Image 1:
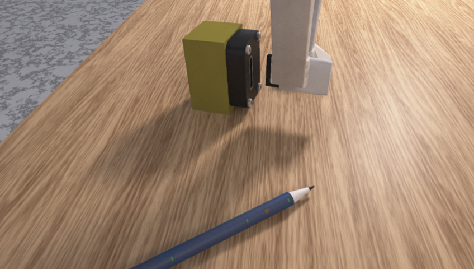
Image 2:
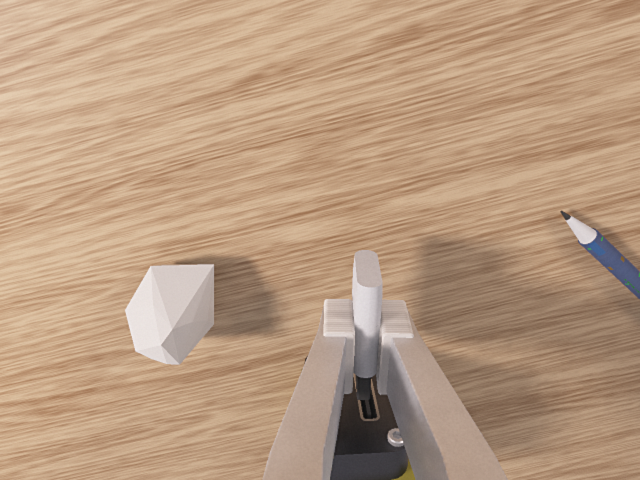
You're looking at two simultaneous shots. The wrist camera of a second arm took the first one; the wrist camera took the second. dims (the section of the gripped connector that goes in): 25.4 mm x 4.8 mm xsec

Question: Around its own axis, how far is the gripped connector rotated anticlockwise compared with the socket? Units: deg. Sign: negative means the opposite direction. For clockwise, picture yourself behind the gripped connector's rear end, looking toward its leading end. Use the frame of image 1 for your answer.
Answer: -5
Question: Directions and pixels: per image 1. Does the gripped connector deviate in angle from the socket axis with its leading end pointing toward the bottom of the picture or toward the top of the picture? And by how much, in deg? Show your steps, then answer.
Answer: Leading end at (266, 70)
30 mm back along its center line: (304, 75)
If it were straight, that would be at (304, 74)
The difference has a component of 1.0 px toward the bottom of the picture
At about 1.35 px/mm, that's 1.0 / 1.35 = 0.7 mm
Its rear end leans asin(0.7 / 30) = 1° that way, so its leading end points toward the top of the picture
Answer: 1° up
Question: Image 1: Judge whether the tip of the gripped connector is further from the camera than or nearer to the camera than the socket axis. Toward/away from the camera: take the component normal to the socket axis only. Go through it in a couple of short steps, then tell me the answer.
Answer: Image 1: leading end at (266, 70), socket at (251, 73)
Image 2: leading end at (361, 376), socket at (365, 393)
Let g be the gap along the axis, d the offset away from image 1's camera, and s the offset downward in image 1
s ≈ -3.7 mm
In image 1 it looks 11.8 mm out along the axis: 0.96 g + 0.28 d = 11.8
In image 2 it looks -2.0 mm across the axis (right is positive): -0.95 d + 0.3 s = -2.0
Solving: g = 12.0 mm, d = 0.9 mm
Answer: Further
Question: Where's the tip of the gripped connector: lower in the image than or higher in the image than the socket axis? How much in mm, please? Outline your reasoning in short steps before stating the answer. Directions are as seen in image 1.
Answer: Leading end at (266, 70), socket at (251, 73)
Gap along the axis ≈ 12.1 mm
Pushed straight in, it lands at (252, 68)
Its miss has a component of 4.7 px toward the top of the picture
Scale that way ≈ 1.29 px/mm
Offset = 4.7 / 1.29 = 3.6 mm
Answer: 3.6 mm higher
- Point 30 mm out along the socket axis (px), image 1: (288, 77)
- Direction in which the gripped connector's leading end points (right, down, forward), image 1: [-0.94, -0.19, 0.29]
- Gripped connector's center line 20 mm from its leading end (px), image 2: (363, 335)
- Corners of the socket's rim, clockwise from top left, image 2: (355, 371), (367, 371), (377, 418), (363, 419)
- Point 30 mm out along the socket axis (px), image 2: (368, 335)
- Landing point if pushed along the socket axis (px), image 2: (360, 399)
